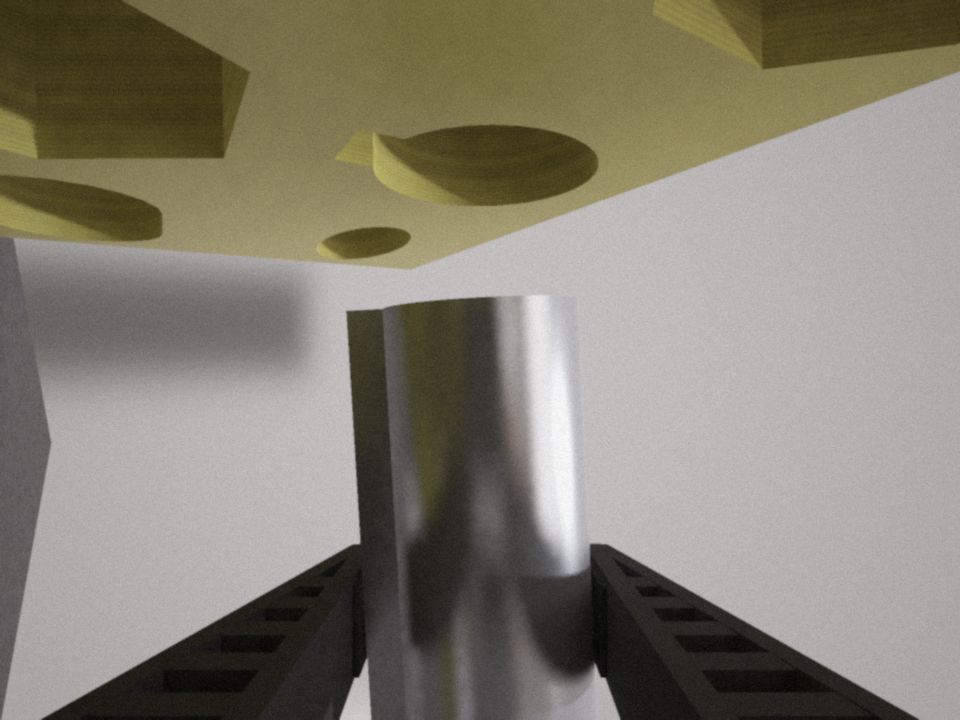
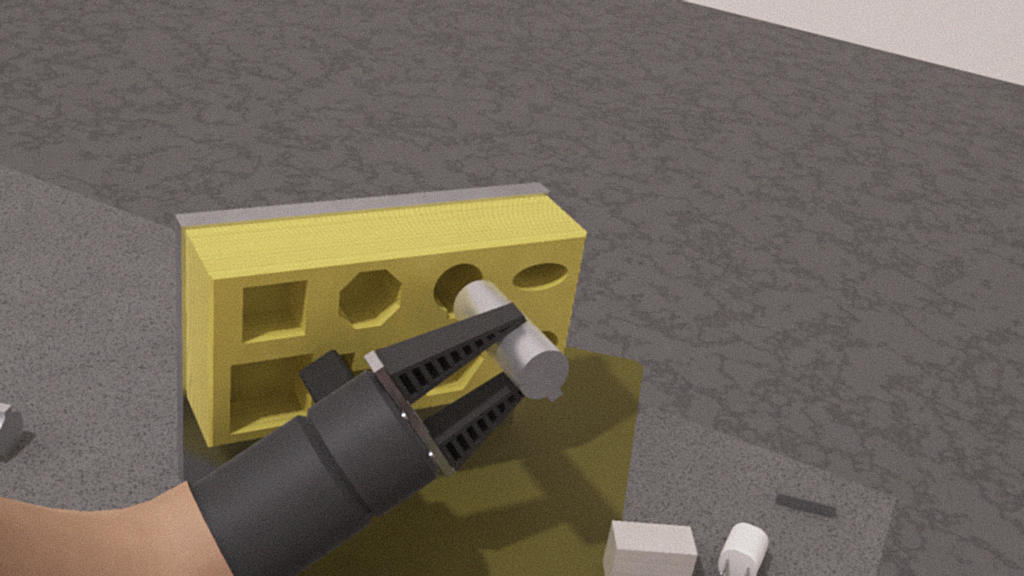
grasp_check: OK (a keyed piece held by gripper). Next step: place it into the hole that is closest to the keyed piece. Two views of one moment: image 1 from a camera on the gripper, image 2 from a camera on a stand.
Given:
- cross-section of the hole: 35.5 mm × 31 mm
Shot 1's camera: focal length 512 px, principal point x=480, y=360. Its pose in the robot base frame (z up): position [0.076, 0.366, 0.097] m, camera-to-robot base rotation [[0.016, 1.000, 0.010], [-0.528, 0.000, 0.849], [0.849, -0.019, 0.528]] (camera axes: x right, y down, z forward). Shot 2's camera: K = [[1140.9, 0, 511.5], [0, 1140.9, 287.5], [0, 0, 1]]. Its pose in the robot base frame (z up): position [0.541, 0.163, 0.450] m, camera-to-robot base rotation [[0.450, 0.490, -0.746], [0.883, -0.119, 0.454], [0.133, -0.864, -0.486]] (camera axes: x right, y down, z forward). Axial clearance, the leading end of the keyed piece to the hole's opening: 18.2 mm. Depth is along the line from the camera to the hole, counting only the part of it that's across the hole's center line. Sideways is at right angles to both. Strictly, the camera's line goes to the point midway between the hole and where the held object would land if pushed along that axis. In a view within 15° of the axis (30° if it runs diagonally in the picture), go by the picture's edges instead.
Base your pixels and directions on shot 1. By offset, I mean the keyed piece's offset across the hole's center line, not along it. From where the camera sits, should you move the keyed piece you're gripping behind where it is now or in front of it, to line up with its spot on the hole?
In front
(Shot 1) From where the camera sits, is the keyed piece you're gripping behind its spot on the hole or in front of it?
Behind
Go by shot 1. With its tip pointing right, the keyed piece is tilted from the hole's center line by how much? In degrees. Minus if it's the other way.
-2
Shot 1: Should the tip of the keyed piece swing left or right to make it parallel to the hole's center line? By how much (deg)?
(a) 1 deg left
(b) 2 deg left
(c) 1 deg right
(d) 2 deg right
d
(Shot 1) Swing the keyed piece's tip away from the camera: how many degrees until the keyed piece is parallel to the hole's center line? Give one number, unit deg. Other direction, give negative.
+1
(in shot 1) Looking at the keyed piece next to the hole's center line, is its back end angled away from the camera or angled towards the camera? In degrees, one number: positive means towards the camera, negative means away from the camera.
-1
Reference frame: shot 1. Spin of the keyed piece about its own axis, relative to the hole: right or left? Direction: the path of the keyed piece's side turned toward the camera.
Left
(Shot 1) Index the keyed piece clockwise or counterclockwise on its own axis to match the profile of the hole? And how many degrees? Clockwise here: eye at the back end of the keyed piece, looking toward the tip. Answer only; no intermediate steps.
32 deg clockwise
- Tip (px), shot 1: x=479, y=305
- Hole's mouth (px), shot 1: x=486, y=174
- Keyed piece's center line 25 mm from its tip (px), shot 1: x=488, y=475
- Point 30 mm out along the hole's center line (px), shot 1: x=489, y=387
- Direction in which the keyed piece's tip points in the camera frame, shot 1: [-0.05, -1.00, -0.03]
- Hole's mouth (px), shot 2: x=458, y=287
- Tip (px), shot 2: x=476, y=303
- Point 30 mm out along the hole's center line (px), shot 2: x=481, y=314
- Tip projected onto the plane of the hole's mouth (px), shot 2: x=462, y=286
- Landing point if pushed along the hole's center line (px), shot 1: x=478, y=179
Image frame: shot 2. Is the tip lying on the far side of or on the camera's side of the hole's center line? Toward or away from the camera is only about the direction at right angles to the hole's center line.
Far side
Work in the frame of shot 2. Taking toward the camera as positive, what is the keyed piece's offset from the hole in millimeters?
-1.5 mm
